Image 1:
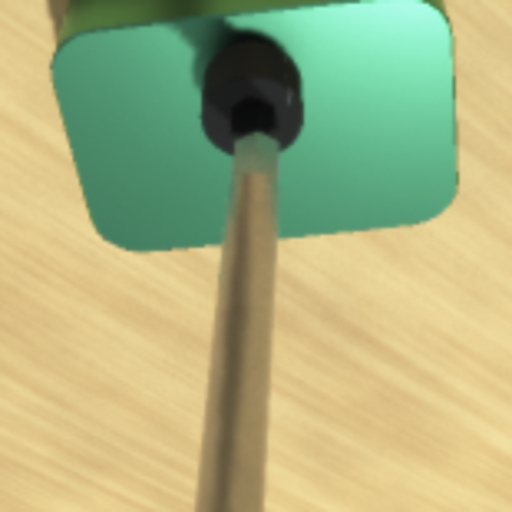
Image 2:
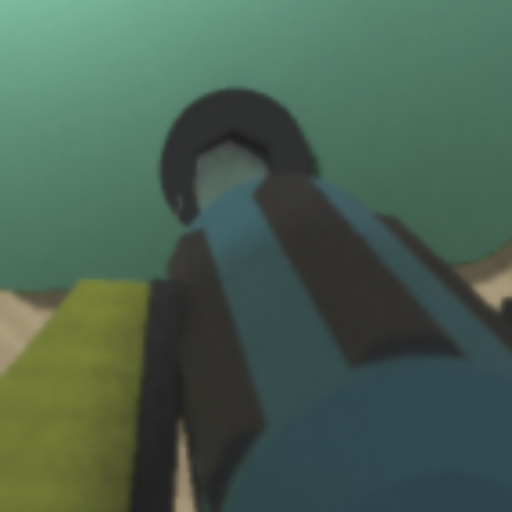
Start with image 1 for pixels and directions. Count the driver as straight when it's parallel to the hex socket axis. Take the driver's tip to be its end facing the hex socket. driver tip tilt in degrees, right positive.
3.0
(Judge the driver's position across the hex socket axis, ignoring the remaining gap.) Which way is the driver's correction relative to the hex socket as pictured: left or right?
Left
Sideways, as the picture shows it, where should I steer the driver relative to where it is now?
Further left
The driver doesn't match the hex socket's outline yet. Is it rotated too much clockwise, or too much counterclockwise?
It's rotated too much clockwise.
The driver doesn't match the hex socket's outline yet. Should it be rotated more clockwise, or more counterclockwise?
It should be rotated more counterclockwise.
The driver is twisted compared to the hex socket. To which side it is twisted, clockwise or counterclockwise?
Clockwise
